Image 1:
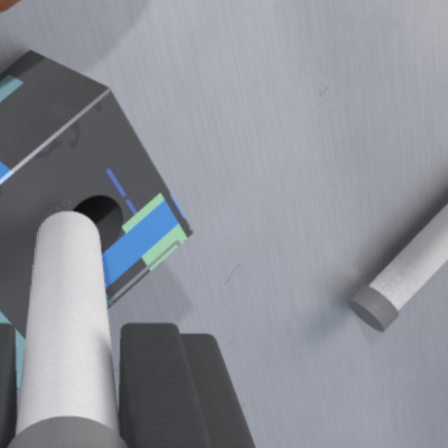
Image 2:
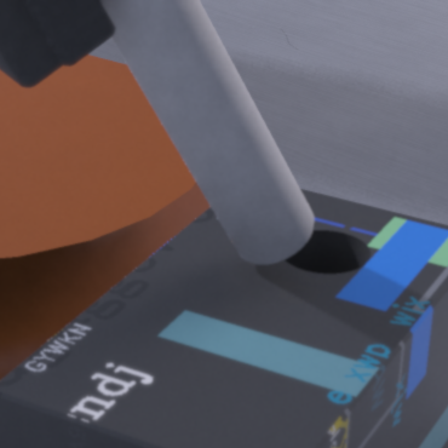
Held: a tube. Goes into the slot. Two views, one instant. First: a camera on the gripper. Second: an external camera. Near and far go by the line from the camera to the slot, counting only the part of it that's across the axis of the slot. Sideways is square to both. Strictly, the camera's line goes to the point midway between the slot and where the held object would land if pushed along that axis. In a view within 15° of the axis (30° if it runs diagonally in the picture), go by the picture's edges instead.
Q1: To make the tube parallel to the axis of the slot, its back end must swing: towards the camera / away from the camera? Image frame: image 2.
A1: Away
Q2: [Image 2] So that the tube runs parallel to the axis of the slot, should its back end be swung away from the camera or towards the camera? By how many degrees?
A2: Away, 12°
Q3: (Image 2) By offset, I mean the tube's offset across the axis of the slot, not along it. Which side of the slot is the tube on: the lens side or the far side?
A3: the lens side
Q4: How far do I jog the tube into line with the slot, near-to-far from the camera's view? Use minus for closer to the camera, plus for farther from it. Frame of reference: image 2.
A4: +3.7 mm
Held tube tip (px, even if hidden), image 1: (67, 239)
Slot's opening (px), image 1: (94, 226)
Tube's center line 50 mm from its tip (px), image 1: (67, 388)
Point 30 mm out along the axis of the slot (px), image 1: (185, 298)
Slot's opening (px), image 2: (325, 251)
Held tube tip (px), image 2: (277, 237)
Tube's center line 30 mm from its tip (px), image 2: (182, 67)
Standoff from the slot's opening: 3.8 mm
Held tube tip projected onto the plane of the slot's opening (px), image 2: (276, 261)
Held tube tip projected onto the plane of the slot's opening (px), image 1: (58, 231)
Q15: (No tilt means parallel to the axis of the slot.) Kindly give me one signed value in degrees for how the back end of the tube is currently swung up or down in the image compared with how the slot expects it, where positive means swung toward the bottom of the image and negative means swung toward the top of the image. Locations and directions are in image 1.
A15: +15°
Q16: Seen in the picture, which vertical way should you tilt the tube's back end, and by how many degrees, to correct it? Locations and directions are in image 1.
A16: Up, 15°
